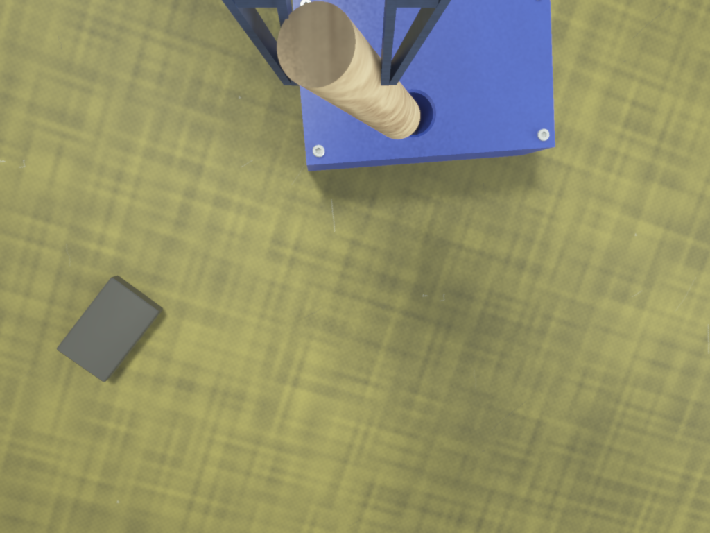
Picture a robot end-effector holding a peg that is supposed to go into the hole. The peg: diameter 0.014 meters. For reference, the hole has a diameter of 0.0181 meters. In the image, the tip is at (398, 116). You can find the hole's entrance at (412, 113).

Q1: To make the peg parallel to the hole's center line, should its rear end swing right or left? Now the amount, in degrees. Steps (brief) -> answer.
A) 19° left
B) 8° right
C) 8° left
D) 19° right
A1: Tip at (398, 116)
50 mm back along its center line: (360, 83)
If it were straight, that would be at (433, 78)
The difference has a component of 71.1 px left
At about 4.41 px/mm, that's 71.1 / 4.41 = 16.1 mm
Its rear end leans asin(16.1 / 50) = 19° that way, so its tip points right
Answer: D
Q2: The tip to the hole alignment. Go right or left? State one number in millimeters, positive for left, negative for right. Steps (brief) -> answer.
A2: Tip at (398, 116), hole at (412, 113)
Gap along the axis ≈ 59.6 mm
Pushed straight in, it lands at (376, 140)
Its miss has a component of 36.0 px left
Scale that way ≈ 2.31 px/mm
Offset = 36.0 / 2.31 = 15.6 mm
Answer: -15.6
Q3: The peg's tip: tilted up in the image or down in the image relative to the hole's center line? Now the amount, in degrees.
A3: 1° up
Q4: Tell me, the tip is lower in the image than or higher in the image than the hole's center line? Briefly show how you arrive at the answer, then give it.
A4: Tip at (398, 116), hole at (412, 113)
Gap along the axis ≈ 59.6 mm
Pushed straight in, it lands at (376, 140)
Its miss has a component of 27.3 px down in the image
Scale that way ≈ 2.39 px/mm
Offset = 27.3 / 2.39 = 11.4 mm
Answer: Lower
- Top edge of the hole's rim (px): (413, 91)
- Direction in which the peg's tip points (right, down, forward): [0.25, -0.12, 0.96]
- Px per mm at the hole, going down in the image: 2.4
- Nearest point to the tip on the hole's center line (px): (447, 80)
